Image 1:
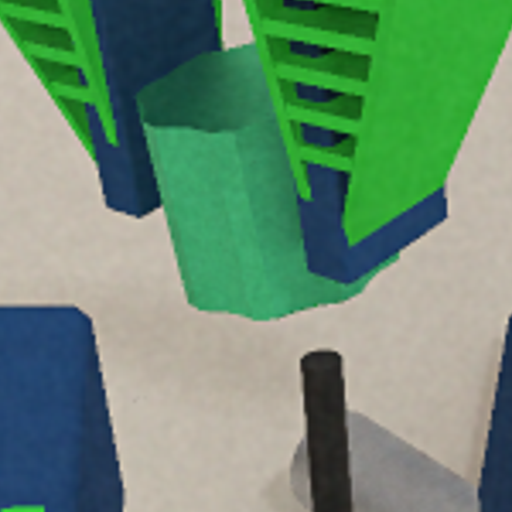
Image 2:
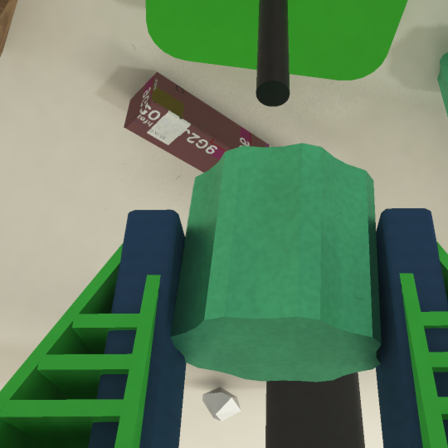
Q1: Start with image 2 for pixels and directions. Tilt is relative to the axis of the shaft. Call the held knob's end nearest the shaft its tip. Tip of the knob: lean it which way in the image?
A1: Left
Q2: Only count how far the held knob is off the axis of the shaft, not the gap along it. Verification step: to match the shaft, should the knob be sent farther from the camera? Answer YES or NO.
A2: NO
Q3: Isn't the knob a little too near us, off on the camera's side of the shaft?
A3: No
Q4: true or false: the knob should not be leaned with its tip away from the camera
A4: false
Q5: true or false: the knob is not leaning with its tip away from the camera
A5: true
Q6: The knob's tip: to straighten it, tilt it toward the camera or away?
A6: Away, by 7°.
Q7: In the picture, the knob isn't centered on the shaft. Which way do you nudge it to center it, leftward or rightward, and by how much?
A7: Leftward, 1.7 mm
